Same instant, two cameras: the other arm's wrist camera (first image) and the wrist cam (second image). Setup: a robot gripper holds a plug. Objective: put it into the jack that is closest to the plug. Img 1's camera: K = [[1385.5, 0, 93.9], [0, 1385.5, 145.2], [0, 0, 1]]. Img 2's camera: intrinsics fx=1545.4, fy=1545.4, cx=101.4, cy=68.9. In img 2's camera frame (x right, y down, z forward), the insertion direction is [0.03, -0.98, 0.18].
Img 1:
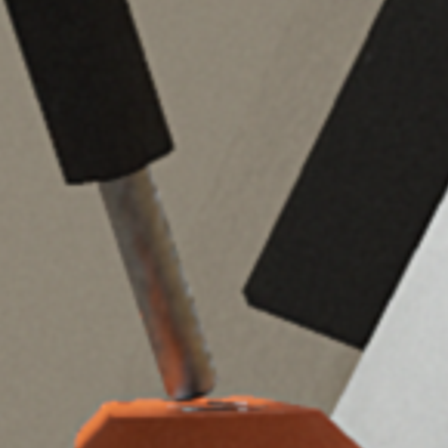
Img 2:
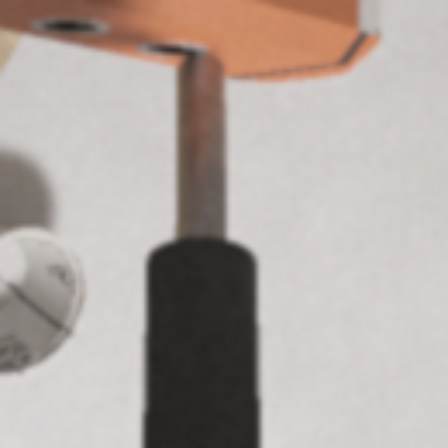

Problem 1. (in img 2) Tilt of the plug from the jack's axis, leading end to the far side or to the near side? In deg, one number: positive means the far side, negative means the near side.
24.1
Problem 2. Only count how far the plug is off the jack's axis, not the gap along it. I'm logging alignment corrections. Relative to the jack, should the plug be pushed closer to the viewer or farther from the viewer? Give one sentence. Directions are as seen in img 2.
It should be pushed closer to the viewer.
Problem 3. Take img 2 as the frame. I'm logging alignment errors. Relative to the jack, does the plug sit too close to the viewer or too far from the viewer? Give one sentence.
It sits too far from the viewer.
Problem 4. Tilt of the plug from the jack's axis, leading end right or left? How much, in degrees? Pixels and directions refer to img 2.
left, 0.6 deg
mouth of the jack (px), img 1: (207, 404)
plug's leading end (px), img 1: (195, 393)
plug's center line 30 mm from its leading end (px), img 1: (67, 5)
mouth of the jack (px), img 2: (172, 49)
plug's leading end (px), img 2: (201, 62)
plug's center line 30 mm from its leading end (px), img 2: (201, 416)
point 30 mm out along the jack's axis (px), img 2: (164, 434)
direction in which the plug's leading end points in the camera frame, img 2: [0.04, -0.83, 0.56]
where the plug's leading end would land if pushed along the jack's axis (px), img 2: (201, 54)
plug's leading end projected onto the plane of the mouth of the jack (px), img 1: (195, 403)
